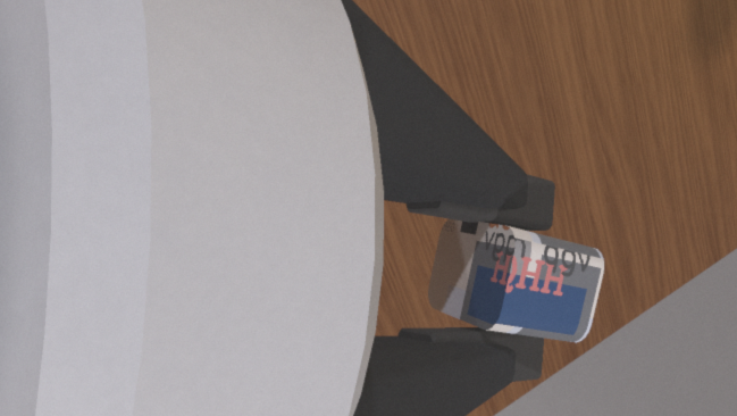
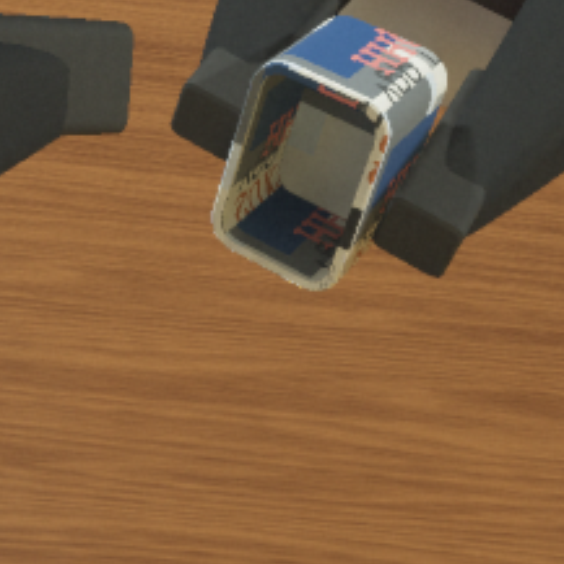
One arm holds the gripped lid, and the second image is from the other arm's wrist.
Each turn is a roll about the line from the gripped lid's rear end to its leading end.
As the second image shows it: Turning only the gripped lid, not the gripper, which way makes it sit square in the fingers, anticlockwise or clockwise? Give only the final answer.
Clockwise

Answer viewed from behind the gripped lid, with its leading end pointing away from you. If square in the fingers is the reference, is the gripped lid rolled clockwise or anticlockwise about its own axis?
Clockwise
